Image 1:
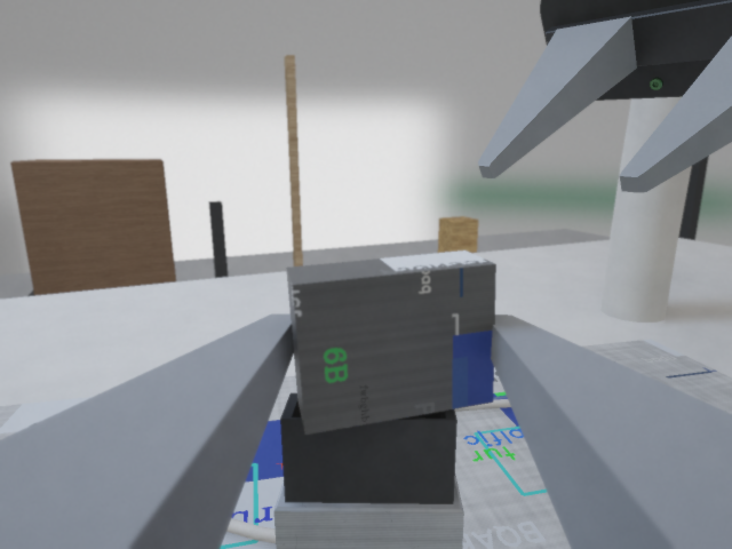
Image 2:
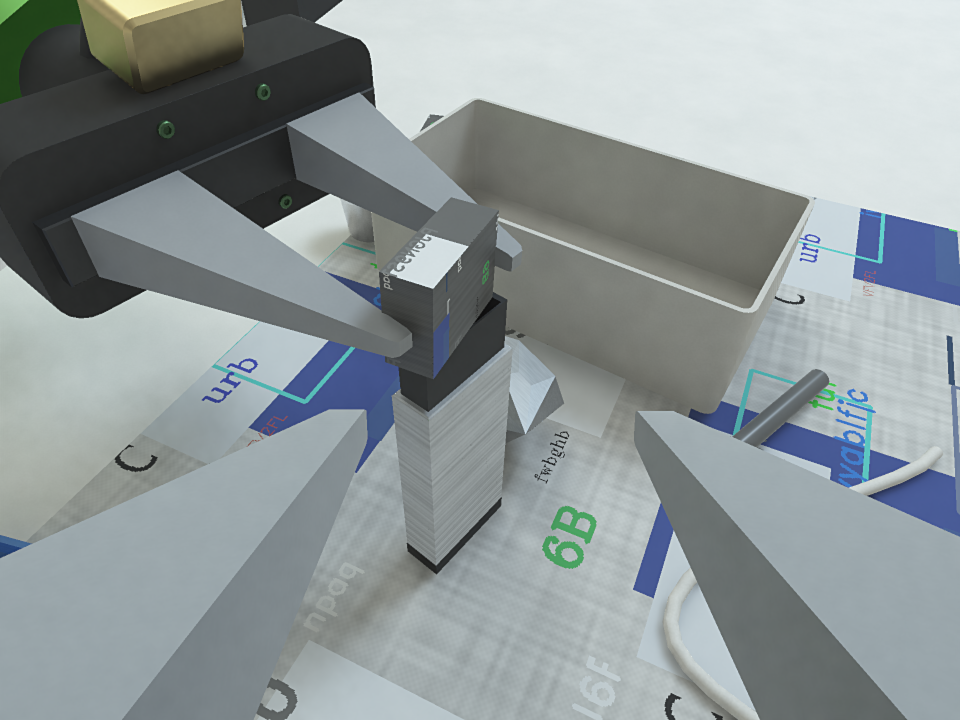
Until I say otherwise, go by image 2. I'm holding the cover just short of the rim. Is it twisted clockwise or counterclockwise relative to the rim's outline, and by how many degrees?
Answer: Counterclockwise, 15 degrees.

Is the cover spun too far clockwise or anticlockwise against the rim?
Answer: anticlockwise

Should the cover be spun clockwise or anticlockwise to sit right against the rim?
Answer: clockwise

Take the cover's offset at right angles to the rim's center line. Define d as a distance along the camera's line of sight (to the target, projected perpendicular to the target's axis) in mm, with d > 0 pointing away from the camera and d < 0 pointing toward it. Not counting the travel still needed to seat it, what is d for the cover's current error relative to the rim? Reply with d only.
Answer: -4

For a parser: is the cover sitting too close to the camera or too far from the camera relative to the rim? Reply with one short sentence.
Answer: It is too close to the camera.

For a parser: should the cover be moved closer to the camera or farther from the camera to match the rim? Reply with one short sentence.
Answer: It should be moved farther from the camera.

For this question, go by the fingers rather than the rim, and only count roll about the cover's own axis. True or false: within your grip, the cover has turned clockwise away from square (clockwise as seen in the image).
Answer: False

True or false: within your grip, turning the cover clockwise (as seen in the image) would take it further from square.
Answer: False

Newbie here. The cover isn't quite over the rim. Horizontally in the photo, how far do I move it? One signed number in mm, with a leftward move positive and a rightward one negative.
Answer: -3 mm

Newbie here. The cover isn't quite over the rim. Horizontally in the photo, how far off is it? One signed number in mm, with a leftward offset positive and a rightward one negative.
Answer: +3 mm

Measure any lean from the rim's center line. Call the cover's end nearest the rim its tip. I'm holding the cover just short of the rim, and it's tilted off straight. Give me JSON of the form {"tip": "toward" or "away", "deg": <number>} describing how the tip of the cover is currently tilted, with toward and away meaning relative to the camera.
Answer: {"tip": "toward", "deg": 2}

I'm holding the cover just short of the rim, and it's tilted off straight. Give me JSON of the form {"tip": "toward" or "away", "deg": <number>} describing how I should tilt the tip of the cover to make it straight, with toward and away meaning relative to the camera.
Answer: {"tip": "away", "deg": 2}
